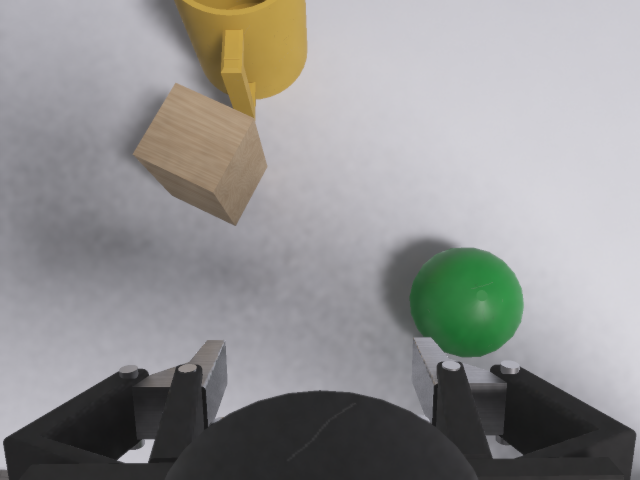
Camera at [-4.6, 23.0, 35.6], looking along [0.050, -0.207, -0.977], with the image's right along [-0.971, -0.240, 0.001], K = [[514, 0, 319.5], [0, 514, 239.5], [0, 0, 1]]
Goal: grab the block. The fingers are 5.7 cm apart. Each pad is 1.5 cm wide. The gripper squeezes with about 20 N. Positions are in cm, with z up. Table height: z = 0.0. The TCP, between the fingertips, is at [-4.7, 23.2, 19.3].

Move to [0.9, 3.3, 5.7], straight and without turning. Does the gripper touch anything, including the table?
Yes

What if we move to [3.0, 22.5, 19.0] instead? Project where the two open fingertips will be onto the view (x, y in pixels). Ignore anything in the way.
[7, 279] and [183, 277]

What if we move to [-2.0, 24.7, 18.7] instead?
[136, 385] and [317, 383]
